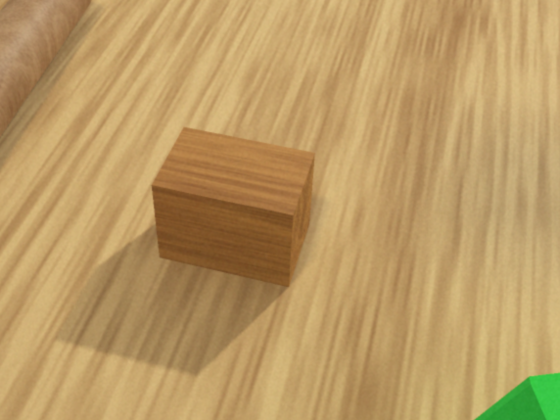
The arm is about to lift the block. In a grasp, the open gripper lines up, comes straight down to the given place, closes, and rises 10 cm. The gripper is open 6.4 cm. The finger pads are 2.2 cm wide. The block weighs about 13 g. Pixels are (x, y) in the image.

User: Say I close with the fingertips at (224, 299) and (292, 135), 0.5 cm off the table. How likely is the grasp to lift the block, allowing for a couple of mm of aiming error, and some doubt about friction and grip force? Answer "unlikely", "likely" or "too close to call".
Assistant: likely
